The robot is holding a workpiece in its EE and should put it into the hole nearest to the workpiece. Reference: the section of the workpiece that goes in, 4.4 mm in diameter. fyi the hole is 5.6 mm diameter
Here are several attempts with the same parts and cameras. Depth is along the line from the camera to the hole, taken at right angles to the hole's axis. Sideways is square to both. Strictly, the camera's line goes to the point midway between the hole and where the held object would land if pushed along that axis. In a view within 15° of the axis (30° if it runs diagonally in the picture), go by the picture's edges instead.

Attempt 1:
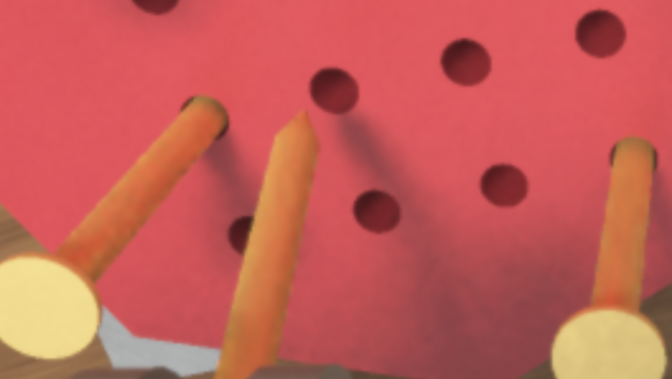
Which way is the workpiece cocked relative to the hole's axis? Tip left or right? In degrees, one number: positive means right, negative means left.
-7.3
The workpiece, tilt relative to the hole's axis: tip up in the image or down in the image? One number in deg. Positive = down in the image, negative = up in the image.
-7.9
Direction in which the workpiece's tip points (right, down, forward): [-0.12, -0.53, 0.84]

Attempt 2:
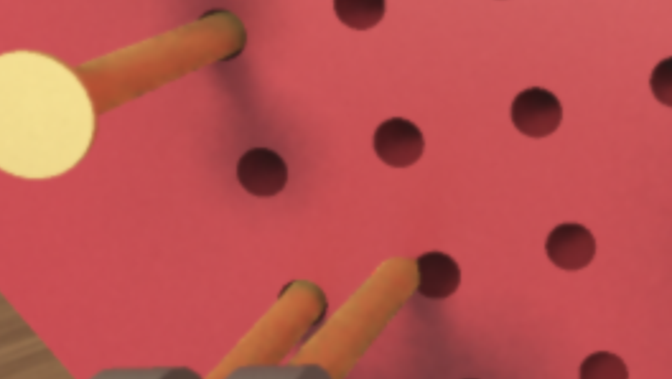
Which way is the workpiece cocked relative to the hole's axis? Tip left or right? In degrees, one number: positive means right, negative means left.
+1.6
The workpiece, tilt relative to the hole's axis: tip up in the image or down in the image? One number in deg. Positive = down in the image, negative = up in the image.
+1.6
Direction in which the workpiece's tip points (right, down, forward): [0.03, -0.22, 0.98]

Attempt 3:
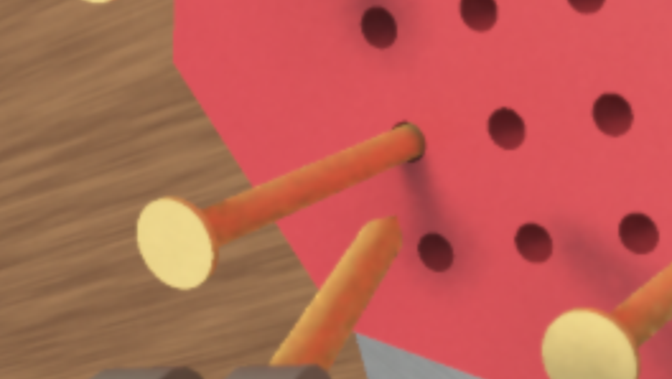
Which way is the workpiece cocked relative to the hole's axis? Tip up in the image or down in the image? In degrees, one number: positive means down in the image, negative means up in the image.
-11.0
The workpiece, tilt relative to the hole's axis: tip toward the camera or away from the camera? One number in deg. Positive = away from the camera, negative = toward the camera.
+18.9
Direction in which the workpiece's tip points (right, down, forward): [0.01, -0.31, 0.95]

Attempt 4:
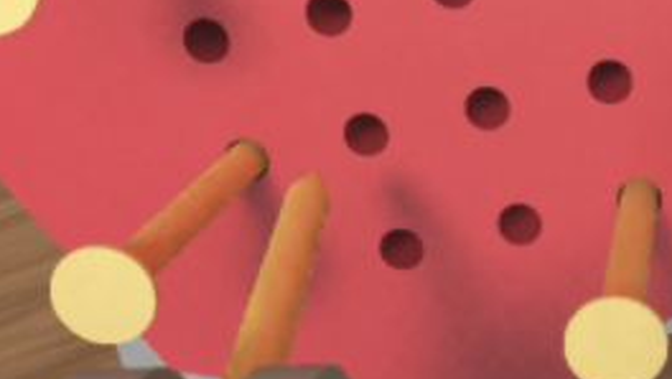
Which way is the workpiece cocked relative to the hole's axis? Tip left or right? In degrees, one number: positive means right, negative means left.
-7.3
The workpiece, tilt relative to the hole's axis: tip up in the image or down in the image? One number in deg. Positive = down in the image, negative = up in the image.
-6.1
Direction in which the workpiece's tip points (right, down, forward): [-0.12, -0.41, 0.90]

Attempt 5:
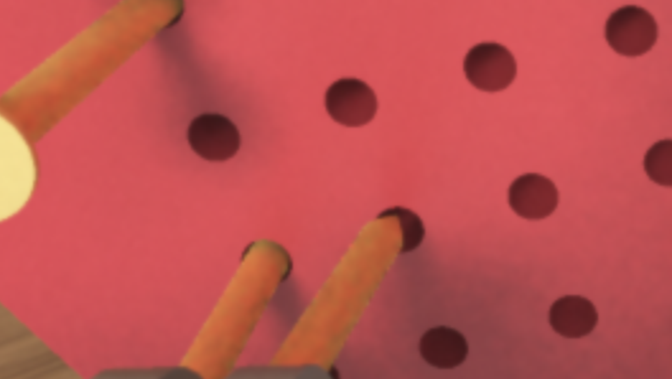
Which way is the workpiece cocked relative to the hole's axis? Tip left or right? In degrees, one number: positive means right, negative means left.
+3.9
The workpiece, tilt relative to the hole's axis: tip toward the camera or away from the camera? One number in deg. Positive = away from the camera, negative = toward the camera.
+3.9
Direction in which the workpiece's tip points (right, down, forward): [0.01, -0.31, 0.95]

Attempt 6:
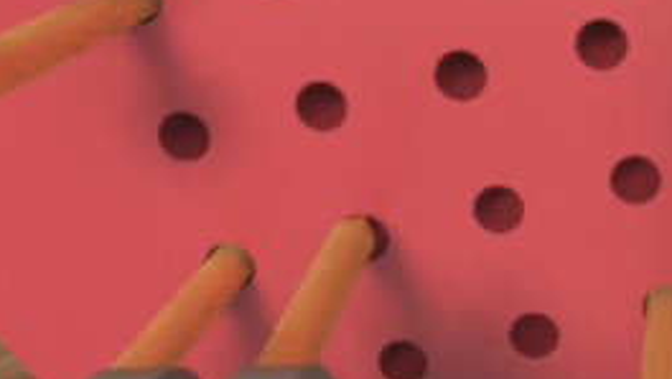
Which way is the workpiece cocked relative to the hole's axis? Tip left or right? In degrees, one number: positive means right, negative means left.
-2.9
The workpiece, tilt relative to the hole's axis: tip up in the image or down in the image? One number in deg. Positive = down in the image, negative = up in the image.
+0.1
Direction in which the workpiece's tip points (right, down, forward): [-0.05, -0.31, 0.95]

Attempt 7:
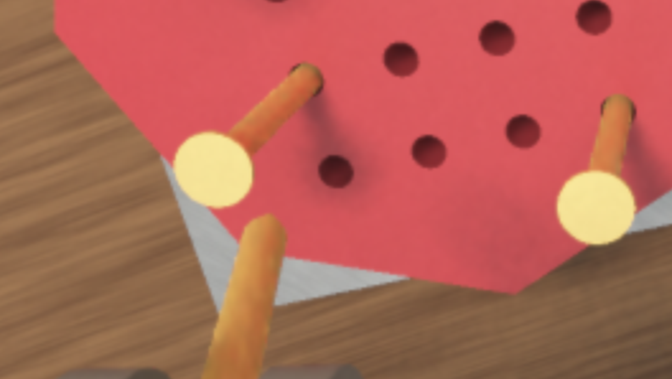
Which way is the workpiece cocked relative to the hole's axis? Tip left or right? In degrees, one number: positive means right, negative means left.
-11.8
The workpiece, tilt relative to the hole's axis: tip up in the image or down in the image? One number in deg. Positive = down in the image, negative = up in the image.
+0.5
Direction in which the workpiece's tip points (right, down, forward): [-0.20, -0.32, 0.93]

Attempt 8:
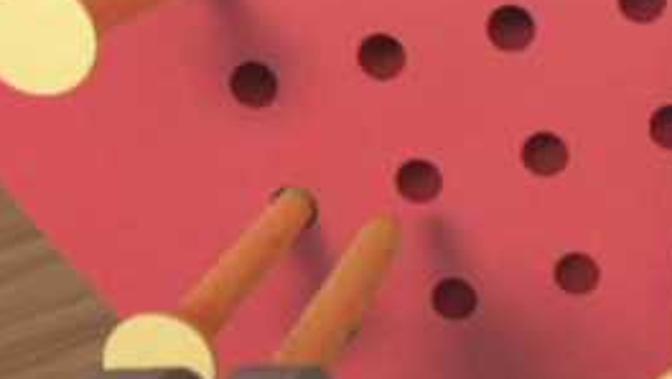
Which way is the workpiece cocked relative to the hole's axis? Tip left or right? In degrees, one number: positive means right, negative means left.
0.0
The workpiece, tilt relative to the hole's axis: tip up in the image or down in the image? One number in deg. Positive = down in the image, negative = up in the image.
0.0
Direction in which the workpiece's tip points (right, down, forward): [0.01, -0.31, 0.95]
